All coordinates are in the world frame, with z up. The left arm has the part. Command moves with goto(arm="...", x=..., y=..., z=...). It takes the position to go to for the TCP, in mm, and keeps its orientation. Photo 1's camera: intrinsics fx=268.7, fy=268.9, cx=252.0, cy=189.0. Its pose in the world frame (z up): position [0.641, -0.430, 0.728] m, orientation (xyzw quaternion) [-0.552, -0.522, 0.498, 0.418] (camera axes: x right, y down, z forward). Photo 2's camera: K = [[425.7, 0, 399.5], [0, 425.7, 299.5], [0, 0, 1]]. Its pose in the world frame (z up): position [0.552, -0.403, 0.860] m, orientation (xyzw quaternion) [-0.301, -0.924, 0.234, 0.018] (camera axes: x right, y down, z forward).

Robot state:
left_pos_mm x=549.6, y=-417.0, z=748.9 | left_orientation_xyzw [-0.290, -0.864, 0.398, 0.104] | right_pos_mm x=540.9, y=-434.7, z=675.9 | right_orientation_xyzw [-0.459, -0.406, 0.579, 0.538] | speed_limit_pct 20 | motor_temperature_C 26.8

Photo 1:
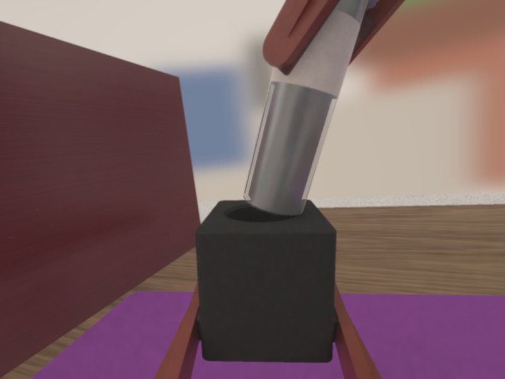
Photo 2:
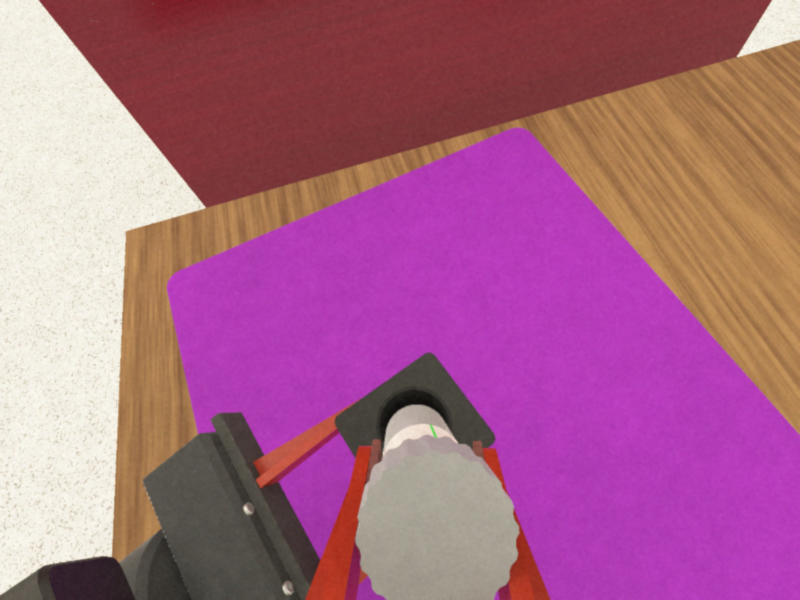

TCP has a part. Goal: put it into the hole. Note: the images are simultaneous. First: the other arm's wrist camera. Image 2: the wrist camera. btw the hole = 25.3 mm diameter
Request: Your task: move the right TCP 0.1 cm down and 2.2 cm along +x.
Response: goto(arm="right", x=562.9, y=-434.7, z=674.9)

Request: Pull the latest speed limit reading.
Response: 20%

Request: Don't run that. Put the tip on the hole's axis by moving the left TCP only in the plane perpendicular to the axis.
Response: goto(arm="left", x=548.0, y=-420.9, z=749.3)
